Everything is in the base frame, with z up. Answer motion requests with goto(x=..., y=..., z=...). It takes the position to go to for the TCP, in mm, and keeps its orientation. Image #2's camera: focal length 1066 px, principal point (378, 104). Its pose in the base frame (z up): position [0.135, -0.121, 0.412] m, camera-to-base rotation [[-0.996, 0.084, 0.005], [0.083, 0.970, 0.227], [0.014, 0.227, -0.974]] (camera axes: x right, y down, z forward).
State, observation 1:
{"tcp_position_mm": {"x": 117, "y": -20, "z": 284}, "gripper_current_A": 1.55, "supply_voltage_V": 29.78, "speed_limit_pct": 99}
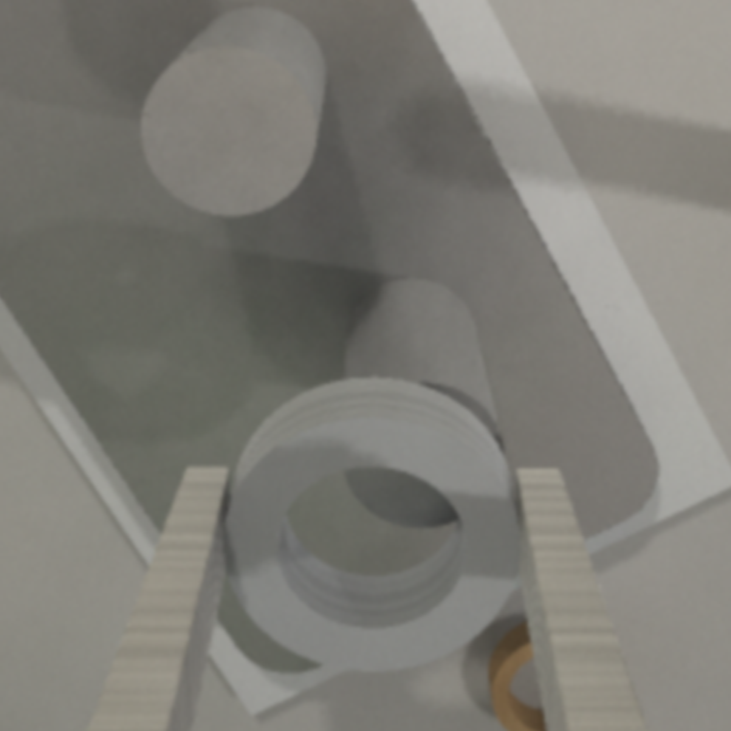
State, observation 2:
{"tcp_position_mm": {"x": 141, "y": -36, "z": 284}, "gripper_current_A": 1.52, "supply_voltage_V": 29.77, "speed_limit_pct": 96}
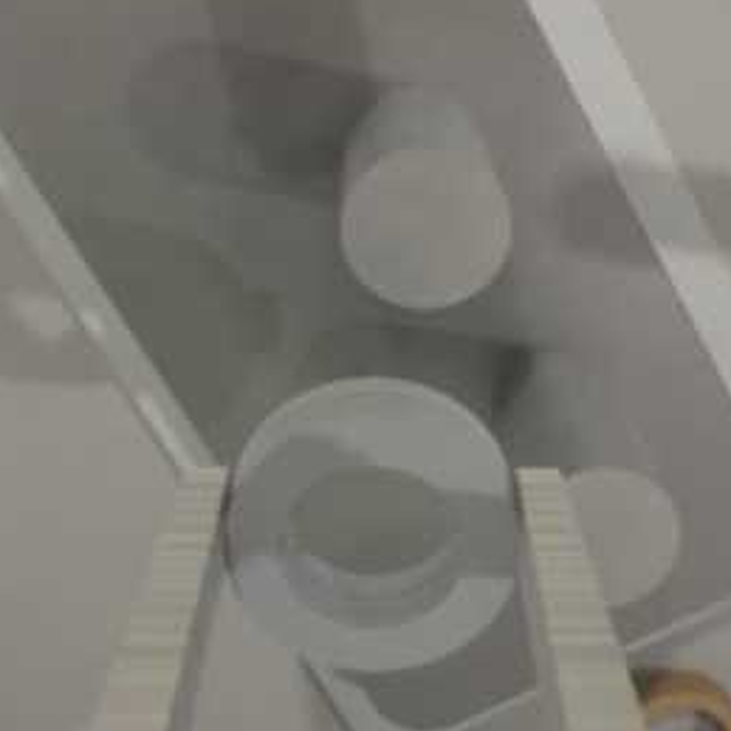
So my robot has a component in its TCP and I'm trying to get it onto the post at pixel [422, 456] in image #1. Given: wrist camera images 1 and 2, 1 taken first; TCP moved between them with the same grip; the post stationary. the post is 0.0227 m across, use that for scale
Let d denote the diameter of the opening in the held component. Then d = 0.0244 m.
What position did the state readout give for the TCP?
{"x": 141, "y": -36, "z": 284}
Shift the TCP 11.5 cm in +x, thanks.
goto(x=256, y=-36, z=284)
